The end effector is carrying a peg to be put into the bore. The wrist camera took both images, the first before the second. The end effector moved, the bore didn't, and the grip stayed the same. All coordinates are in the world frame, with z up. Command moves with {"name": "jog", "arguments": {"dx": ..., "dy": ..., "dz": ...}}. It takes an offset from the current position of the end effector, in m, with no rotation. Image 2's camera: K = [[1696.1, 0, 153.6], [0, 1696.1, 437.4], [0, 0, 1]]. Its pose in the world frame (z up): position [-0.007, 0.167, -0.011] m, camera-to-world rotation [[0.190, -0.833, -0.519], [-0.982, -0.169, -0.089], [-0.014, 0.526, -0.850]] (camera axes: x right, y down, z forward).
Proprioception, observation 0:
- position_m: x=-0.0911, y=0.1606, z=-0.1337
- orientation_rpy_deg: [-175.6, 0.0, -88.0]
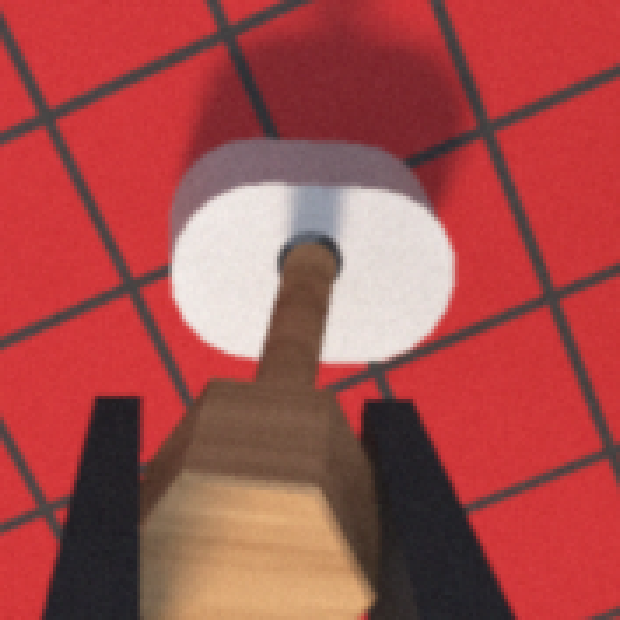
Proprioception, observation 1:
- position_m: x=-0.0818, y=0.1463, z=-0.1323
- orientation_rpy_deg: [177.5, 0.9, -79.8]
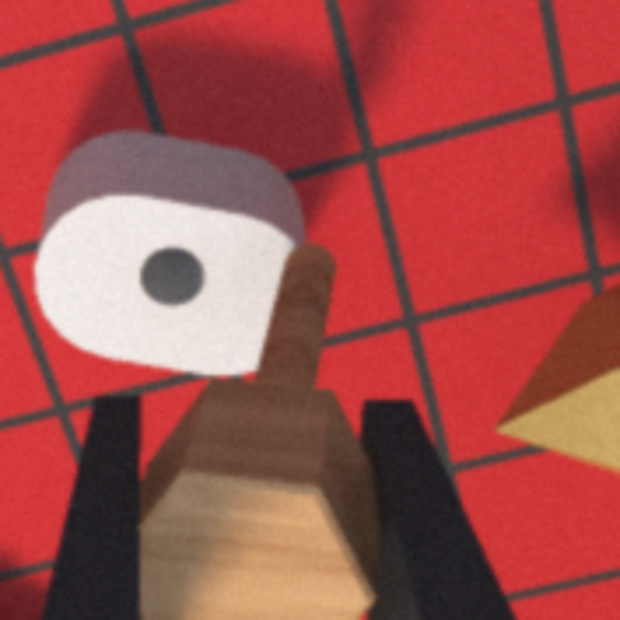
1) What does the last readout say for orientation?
[177.5, 0.9, -79.8]
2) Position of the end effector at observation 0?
x=-0.0911, y=0.1606, z=-0.1337
